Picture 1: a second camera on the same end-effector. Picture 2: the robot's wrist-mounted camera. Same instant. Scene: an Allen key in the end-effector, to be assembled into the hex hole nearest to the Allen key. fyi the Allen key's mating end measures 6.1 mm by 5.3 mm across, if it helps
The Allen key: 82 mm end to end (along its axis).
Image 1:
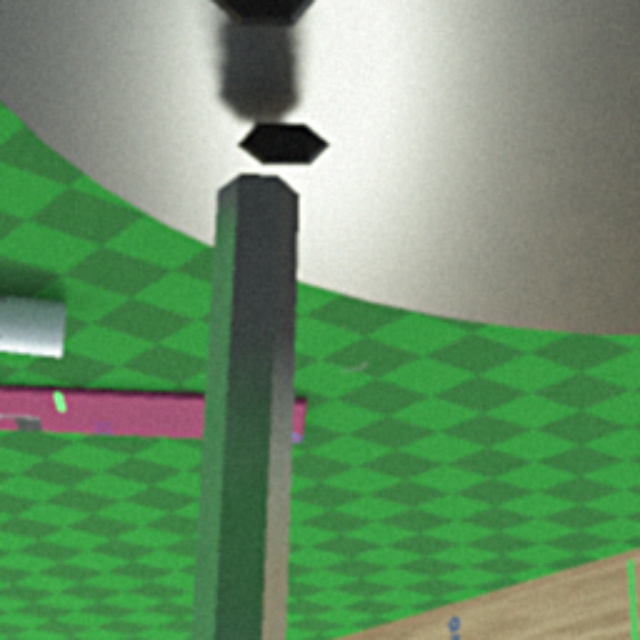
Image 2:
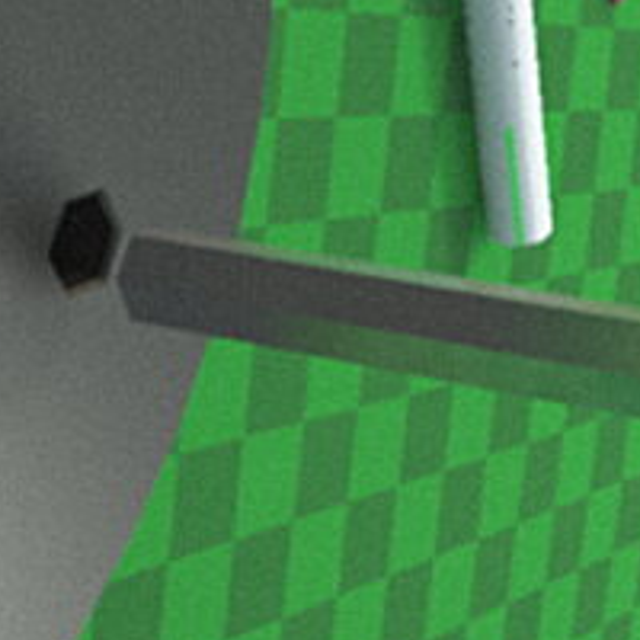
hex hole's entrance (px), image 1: (283, 145)
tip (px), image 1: (259, 187)
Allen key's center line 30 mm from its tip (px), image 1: (240, 596)
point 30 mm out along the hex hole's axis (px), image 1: (267, 537)
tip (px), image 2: (142, 273)
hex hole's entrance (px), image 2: (86, 243)
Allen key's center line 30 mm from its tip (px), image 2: (596, 355)
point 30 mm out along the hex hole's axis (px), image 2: (521, 336)
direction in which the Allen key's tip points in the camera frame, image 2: [-0.90, -0.14, 0.42]
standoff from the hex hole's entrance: 3.6 mm
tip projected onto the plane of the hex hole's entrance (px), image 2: (95, 262)
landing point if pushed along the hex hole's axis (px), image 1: (261, 145)
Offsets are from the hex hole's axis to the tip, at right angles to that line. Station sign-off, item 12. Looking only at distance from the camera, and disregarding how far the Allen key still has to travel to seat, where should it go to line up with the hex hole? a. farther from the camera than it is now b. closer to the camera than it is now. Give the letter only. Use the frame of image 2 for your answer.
b
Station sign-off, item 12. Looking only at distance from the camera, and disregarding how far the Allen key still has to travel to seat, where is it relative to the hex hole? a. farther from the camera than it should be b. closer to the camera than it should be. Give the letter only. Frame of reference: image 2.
a
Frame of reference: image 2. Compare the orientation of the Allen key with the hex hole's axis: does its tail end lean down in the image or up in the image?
up
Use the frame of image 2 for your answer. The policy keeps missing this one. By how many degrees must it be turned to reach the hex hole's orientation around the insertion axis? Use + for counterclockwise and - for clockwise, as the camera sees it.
6°
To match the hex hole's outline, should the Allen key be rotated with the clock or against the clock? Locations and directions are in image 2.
against
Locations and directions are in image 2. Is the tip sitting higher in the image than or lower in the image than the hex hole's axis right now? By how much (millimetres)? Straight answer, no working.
lower, 1.1 mm
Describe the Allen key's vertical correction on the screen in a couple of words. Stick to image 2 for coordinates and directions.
Move it up
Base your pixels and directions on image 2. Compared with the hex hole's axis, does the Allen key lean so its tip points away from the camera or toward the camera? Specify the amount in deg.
toward, 1°
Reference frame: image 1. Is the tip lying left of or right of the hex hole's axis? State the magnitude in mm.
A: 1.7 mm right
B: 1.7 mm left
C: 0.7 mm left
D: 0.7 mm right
B
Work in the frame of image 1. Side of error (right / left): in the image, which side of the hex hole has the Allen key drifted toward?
Left
